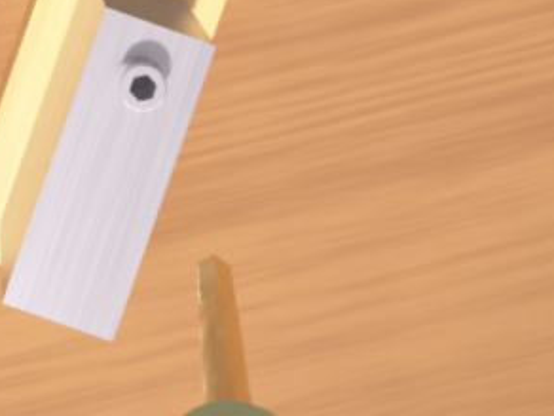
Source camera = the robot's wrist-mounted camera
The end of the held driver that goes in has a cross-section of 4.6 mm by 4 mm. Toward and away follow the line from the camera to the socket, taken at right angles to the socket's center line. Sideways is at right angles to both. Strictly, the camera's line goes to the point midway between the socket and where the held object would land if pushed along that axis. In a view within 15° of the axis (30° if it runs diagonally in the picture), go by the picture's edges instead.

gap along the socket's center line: 50.7 mm
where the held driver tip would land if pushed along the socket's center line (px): (148, 110)
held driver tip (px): (213, 272)
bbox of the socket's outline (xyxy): [129, 74, 156, 101]

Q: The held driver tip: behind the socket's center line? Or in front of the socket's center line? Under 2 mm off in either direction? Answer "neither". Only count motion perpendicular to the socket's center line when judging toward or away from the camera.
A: behind
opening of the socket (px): (143, 88)
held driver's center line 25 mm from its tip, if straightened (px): (269, 408)

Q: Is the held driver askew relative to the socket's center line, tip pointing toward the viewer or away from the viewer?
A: away

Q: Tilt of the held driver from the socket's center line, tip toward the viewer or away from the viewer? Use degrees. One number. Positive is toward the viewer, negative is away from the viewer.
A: -7
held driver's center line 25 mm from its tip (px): (226, 391)

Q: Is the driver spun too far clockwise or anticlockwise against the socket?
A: anticlockwise

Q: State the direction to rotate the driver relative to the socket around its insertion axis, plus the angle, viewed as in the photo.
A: clockwise, 19°

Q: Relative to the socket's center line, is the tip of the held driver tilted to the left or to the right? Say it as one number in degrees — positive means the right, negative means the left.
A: 8

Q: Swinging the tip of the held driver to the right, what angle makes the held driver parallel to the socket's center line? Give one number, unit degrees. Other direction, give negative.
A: -8
